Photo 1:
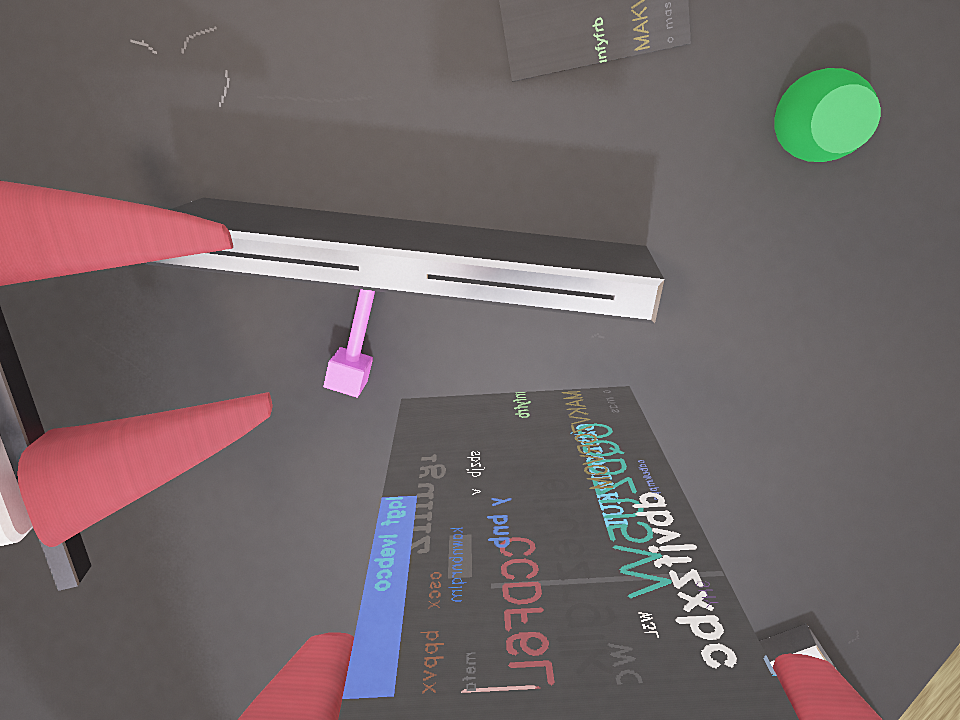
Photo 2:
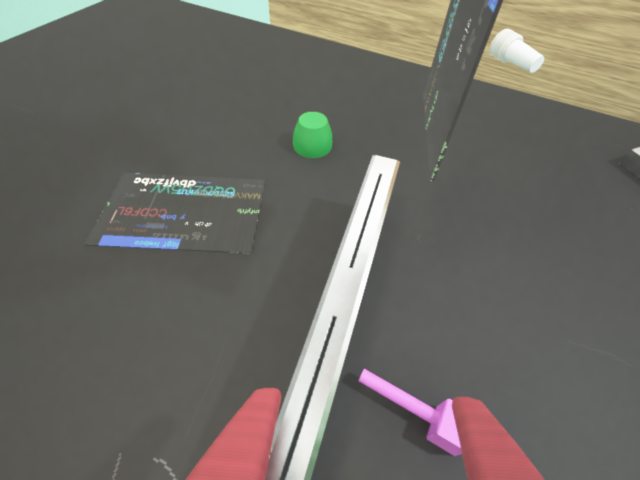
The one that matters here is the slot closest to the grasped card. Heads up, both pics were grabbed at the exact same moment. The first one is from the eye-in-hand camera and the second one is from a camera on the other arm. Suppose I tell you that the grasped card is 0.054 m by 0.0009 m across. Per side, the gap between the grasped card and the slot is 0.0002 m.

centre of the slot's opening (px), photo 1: [519, 287]
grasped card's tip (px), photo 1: [515, 393]
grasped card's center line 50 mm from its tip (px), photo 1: [536, 534]
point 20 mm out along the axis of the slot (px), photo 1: [516, 310]
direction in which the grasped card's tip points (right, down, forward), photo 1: [-0.02, -0.42, 0.91]
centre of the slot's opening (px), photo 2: [367, 215]
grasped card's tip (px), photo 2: [427, 131]
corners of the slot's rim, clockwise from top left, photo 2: [379, 174], [382, 174], [353, 265], [349, 264]
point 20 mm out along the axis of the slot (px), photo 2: [375, 179]
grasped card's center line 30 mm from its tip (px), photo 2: [462, 23]
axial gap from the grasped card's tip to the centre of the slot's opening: 42.8 mm
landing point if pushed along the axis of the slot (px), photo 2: [398, 218]
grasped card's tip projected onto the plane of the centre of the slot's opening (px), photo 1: [523, 328]
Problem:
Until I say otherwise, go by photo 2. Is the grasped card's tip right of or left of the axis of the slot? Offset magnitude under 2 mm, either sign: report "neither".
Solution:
right
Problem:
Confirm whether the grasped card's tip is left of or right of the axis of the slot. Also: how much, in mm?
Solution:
right, 12.5 mm
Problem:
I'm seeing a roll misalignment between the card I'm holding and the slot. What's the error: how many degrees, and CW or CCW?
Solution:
7.9° CCW
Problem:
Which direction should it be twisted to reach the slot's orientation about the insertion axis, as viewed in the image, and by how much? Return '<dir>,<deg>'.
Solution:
clockwise,7.9
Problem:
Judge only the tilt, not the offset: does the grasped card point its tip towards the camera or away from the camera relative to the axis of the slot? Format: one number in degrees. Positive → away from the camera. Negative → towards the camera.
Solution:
-7.1
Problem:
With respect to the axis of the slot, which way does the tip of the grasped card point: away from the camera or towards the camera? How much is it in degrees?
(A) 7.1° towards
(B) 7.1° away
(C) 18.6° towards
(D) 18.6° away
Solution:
A
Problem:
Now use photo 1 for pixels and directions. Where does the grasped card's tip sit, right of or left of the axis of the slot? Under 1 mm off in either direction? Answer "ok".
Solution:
right
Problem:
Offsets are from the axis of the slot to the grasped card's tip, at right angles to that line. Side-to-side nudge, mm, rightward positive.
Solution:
-2.6 mm
